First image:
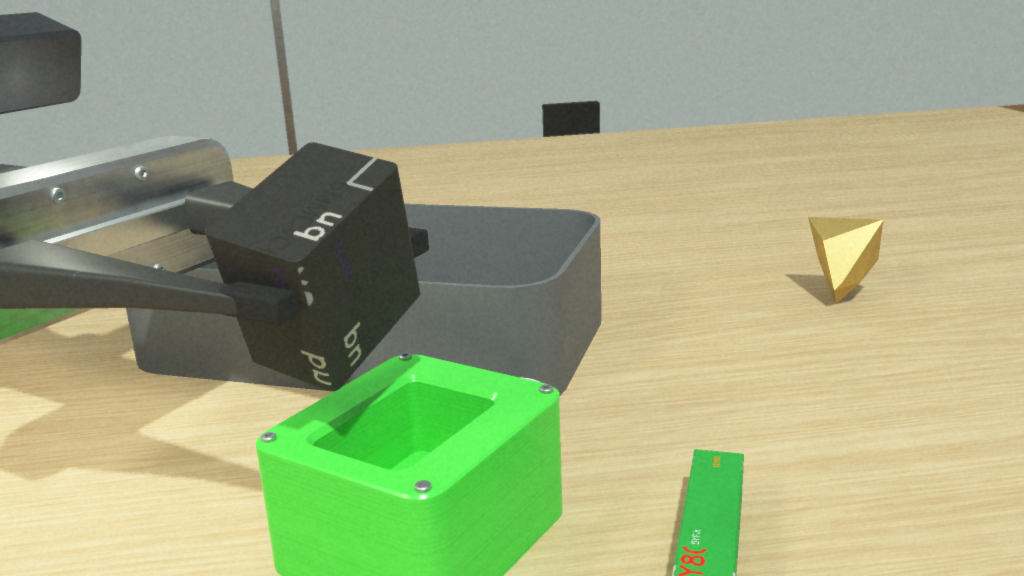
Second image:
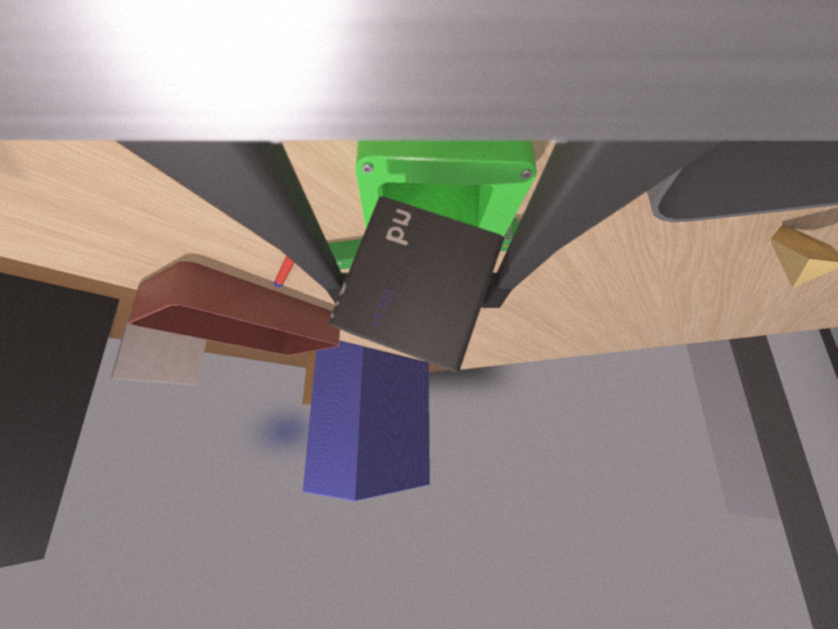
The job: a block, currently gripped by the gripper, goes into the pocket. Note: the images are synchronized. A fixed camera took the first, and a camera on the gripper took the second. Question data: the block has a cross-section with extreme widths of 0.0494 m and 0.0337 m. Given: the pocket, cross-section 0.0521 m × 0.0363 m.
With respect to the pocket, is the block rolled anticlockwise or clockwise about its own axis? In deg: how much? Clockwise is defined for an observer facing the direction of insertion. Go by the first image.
anticlockwise, 3 deg
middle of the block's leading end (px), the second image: (439, 232)
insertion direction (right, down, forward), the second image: [0.00, -0.95, 0.31]
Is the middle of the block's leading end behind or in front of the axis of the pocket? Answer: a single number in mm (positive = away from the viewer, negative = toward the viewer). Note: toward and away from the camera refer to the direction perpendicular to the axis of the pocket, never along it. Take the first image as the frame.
15.7
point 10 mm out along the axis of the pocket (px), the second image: (435, 228)
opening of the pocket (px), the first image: (406, 417)
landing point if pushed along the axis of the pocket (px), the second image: (438, 177)
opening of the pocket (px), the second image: (435, 210)
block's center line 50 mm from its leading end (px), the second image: (397, 347)
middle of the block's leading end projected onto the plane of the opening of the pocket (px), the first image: (347, 402)
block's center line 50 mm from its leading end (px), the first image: (304, 199)
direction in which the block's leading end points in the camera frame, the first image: [0.07, 0.75, 0.66]
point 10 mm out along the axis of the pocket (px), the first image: (404, 388)
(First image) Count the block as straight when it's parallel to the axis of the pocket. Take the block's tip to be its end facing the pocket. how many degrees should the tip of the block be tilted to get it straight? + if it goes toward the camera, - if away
+21°
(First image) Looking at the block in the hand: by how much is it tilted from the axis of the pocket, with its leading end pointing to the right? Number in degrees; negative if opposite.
6
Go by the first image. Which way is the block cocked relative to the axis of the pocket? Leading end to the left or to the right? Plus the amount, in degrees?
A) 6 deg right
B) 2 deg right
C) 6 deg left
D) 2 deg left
A
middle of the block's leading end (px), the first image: (338, 325)
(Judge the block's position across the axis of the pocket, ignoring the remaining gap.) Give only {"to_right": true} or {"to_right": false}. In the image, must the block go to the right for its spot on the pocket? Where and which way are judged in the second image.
{"to_right": false}
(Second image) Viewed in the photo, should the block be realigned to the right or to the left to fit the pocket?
Left
